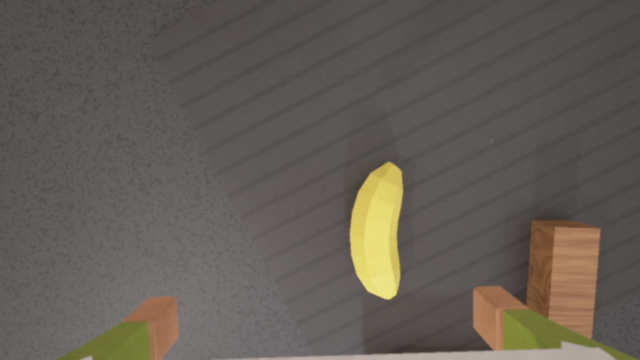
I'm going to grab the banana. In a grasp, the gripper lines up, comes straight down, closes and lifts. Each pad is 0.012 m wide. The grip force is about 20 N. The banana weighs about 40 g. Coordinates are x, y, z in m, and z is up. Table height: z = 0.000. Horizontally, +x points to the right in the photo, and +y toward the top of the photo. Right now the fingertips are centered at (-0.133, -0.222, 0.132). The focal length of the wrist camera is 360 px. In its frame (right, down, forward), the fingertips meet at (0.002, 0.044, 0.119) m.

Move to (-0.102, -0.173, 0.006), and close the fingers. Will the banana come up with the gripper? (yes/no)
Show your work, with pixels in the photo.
Open fingertips: (295, 161) and (441, 156)
Their height above the table: 0.006 m
Way in: clear.
The fingers overlap it by 0.006 m from their tips.
They meet a corner or a slope.
That's too steep for friction to hold.
Answer: no

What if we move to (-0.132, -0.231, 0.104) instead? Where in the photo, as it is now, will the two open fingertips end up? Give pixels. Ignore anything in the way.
(208, 307) and (444, 299)

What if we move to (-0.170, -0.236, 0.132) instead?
(70, 358) and (362, 349)

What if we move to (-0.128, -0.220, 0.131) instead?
(196, 310) and (487, 300)

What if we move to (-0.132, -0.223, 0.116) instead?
(199, 301) and (458, 293)
